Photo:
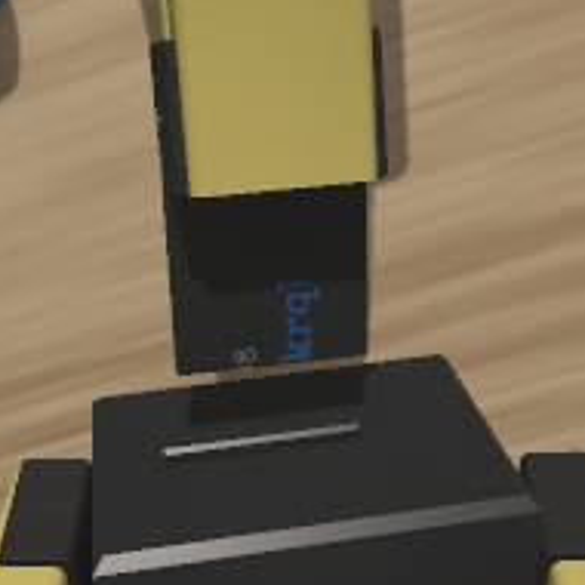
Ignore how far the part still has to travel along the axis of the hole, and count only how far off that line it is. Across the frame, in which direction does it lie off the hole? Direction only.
right
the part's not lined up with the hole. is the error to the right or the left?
to the right
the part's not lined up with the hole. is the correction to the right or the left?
to the left
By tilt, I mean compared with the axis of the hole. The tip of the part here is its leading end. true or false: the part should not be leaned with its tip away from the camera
false
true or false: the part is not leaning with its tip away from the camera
true
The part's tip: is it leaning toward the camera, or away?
toward
